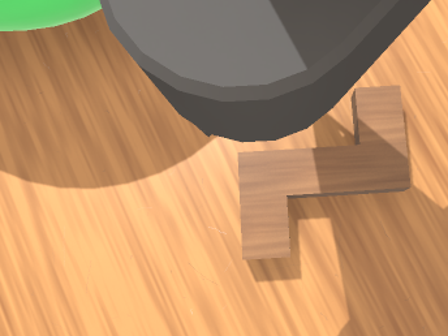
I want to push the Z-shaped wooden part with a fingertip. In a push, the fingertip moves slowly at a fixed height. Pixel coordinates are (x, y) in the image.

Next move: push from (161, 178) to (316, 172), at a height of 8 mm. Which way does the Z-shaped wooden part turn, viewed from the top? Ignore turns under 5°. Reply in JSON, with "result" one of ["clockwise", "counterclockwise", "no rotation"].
{"result": "no rotation"}
